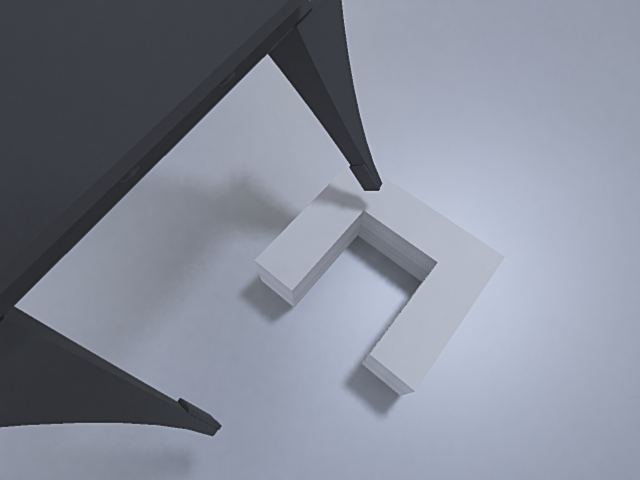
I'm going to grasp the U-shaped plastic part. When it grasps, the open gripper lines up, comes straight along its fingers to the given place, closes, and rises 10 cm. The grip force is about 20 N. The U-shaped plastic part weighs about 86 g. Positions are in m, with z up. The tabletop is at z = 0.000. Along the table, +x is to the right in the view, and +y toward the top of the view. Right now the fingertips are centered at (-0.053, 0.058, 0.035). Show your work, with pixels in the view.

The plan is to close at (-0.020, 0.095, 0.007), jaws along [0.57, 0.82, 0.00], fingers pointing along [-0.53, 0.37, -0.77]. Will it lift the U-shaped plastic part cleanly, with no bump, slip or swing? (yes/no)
Open fingertips: (309, 325) and (424, 165)
Their height above the table: 0.007 m
Way in: clear.
The fingers overlap it by 0.028 m from their tips.
Width at the pads: 0.020 m
Once gripped, the pads press on it head-on.
Weight: about 86 g
Center of mass: (383, 260)
The pads can hold that.
Answer: yes
